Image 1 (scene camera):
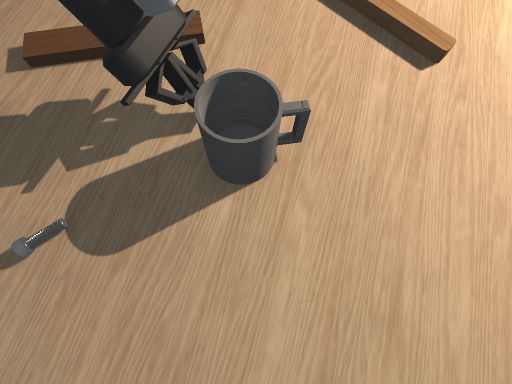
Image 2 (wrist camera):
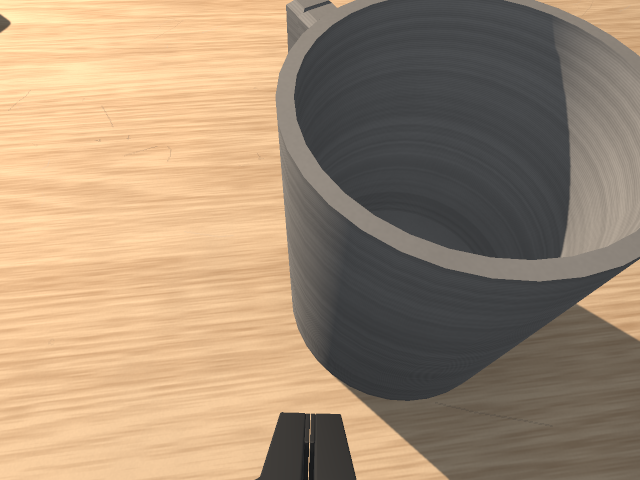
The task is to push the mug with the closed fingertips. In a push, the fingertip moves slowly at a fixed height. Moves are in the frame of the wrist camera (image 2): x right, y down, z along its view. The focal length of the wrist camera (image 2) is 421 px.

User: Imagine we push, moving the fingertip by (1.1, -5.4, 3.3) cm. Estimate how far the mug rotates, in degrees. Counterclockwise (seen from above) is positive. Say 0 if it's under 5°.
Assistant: -23
